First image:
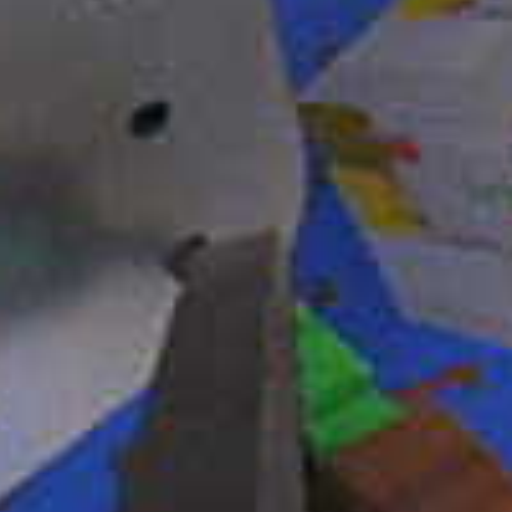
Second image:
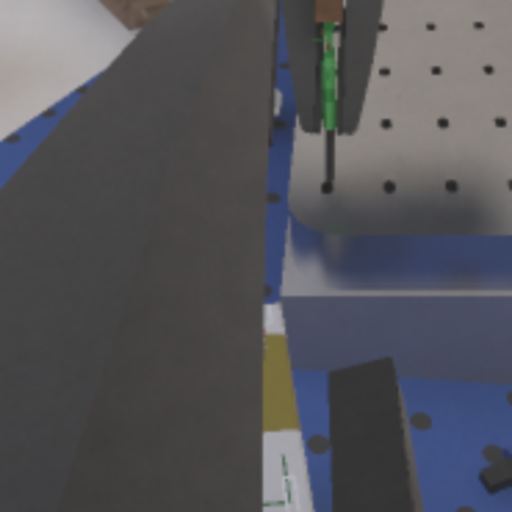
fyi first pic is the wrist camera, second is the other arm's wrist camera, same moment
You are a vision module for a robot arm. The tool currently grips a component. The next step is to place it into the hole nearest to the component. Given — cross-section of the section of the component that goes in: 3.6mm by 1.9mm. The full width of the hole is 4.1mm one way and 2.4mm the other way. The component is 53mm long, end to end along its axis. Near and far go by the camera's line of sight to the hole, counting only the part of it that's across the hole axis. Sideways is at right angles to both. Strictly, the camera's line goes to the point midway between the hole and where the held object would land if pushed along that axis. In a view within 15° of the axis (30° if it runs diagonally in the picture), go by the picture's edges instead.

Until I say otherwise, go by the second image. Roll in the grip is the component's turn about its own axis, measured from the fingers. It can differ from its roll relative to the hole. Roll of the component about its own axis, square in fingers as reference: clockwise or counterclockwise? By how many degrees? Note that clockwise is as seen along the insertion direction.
Can't tell exactly from this view: probably between 19° clockwise and 14° counterclockwise. I'd look again from closer, or from another side.

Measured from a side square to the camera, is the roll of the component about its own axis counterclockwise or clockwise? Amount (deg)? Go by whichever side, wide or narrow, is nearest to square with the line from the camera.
Hard to tell from this view: somewhere between 43° clockwise and 17° counterclockwise. I'd look again from closer, or from another side.

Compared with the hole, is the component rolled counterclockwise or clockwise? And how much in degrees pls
Can't tell exactly from this view: probably between 19° clockwise and 14° counterclockwise. I'd look again from closer, or from another side.

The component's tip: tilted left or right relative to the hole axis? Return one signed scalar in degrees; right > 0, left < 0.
-3

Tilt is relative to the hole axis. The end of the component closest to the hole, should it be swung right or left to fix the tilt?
It should be swung right.

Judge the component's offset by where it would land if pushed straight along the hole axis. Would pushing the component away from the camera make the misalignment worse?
Yes

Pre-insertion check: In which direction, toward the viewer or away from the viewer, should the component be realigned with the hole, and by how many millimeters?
Toward the viewer, 1.3 mm

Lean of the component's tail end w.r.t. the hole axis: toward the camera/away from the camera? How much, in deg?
away, 17°

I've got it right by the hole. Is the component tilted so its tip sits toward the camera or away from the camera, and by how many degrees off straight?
Tip toward the camera, 17°
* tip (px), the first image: (183, 259)
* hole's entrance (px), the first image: (189, 255)
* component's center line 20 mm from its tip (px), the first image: (285, 363)
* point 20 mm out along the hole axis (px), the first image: (356, 320)
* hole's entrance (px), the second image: (327, 187)
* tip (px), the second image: (330, 179)
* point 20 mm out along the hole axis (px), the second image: (322, 105)
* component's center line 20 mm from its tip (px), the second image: (329, 86)
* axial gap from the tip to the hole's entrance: 1.1 mm
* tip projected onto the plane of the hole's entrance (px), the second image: (330, 183)
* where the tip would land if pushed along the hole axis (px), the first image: (176, 256)
